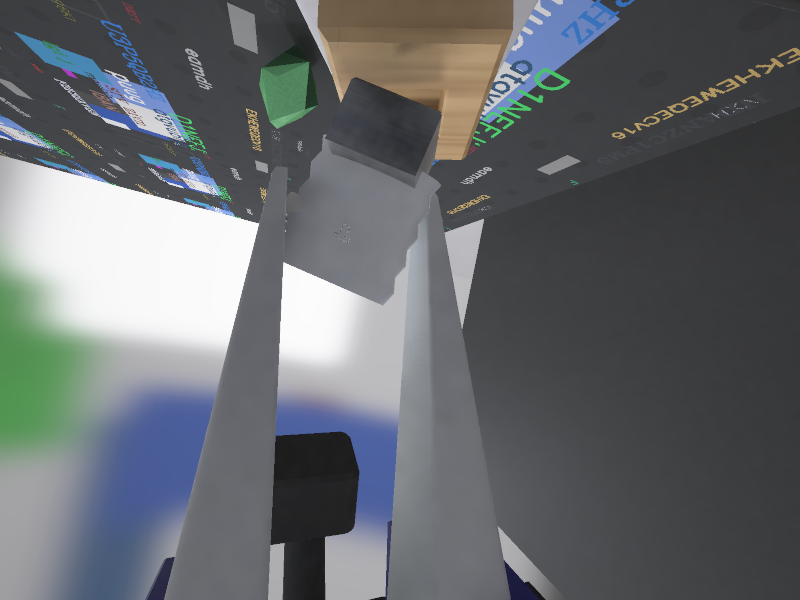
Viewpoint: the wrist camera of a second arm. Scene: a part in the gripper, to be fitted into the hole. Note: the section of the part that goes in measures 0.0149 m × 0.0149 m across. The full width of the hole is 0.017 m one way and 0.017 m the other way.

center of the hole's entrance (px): (401, 116)
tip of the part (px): (399, 120)
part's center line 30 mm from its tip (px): (329, 279)
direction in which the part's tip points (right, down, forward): [0.40, -0.92, 0.03]
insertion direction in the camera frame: [0.03, -1.00, 0.05]
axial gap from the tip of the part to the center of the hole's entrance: 8.9 mm
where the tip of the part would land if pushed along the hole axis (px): (401, 70)
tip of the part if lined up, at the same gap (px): (400, 157)

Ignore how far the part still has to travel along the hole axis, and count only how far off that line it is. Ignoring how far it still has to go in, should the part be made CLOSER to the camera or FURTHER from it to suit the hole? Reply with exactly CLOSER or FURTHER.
FURTHER

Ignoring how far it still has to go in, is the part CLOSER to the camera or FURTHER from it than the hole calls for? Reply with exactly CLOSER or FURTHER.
CLOSER

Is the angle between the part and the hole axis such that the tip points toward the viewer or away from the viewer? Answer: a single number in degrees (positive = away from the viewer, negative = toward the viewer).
-1.3

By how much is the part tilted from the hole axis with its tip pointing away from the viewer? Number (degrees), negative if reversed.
-1.3

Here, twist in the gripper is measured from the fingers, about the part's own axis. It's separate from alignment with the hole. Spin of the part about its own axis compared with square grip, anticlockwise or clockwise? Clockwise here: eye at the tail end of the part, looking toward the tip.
anticlockwise

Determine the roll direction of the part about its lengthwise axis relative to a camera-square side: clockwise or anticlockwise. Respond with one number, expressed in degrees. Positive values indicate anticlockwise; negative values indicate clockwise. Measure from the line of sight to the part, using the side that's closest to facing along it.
14.1

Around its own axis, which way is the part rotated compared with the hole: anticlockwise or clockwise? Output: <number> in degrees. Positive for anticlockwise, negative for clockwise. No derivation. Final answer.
0.3
